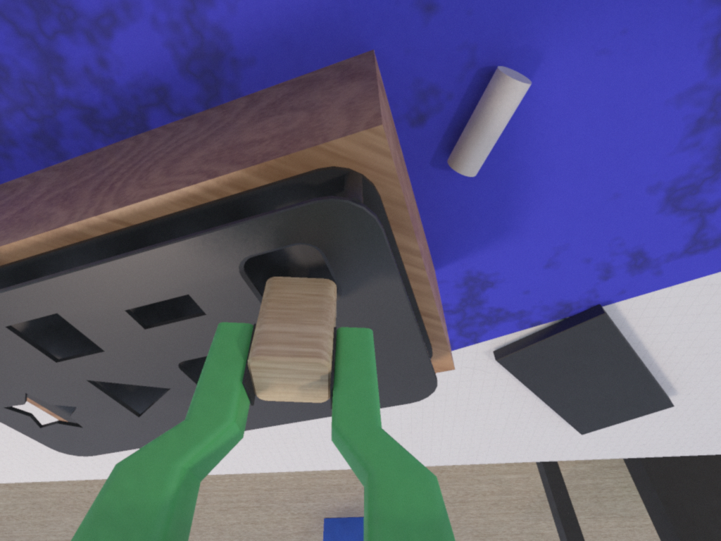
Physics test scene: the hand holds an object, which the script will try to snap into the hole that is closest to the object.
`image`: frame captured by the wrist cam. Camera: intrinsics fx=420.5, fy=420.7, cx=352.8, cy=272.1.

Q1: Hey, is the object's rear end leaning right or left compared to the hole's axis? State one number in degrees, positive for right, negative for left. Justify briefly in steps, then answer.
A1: Leading end at (302, 300)
20 mm back along its center line: (294, 358)
If it were straight, that would be at (295, 357)
The difference has a component of 1.4 px left
At about 3.93 px/mm, that's 1.4 / 3.93 = 0.4 mm
Its rear end leans asin(0.4 / 20) = 1° that way, so its leading end points right
Final answer: -1
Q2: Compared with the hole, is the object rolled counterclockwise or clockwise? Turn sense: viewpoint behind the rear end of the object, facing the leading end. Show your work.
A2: Across its leading end, its midline runs from (271, 298) to (334, 301)
Matched to the hole, that would run from (274, 306) to (332, 293)
So it's rolled about 21° clockwise
Final answer: Clockwise
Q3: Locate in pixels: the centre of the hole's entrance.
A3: (291, 281)
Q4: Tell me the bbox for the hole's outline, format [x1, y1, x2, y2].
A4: [236, 242, 343, 314]
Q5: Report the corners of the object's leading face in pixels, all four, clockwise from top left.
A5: (268, 276), (334, 279), (333, 321), (274, 318)
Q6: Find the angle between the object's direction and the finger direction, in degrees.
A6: 8 degrees
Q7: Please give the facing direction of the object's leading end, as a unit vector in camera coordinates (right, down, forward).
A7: [0.02, -0.69, 0.72]
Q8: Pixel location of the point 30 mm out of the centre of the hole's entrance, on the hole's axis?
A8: (279, 366)
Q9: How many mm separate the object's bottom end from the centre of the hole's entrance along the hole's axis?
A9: 6.9 mm
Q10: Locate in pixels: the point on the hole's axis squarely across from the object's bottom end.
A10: (289, 298)
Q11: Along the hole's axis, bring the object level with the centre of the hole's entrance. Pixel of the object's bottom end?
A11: (304, 283)
